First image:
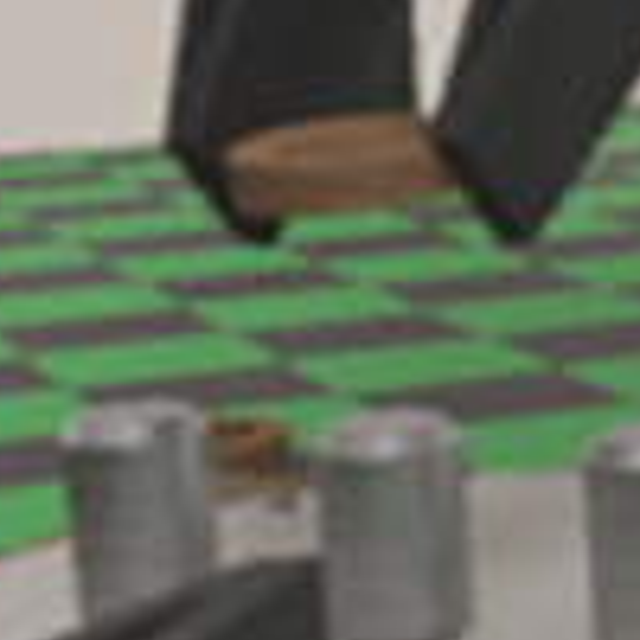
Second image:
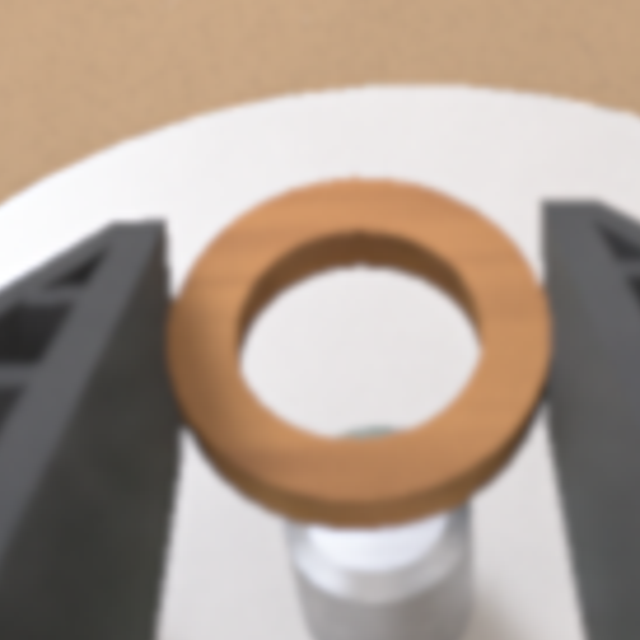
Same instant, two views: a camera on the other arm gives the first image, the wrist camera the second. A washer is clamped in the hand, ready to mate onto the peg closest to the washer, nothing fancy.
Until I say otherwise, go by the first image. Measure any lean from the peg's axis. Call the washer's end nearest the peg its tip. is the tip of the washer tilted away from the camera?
yes

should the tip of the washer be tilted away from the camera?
no

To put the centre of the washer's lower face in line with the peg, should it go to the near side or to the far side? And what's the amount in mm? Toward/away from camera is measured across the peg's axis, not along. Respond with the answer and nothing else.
0.0 mm

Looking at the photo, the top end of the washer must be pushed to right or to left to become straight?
right

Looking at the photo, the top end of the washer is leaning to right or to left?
left
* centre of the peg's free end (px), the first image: [386, 421]
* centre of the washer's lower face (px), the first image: [366, 187]
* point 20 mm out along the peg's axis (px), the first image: [371, 232]
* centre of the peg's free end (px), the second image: [375, 502]
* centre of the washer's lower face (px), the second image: [361, 369]
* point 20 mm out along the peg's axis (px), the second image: [363, 398]
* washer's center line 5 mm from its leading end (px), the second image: [358, 331]
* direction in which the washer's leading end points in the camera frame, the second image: [0.04, 0.61, 0.79]
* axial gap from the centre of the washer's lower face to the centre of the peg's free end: 24.7 mm
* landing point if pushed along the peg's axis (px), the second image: [377, 501]
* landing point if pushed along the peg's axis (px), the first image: [385, 421]

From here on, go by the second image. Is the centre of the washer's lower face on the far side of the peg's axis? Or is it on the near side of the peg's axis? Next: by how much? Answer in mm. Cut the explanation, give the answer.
far side, 0.1 mm
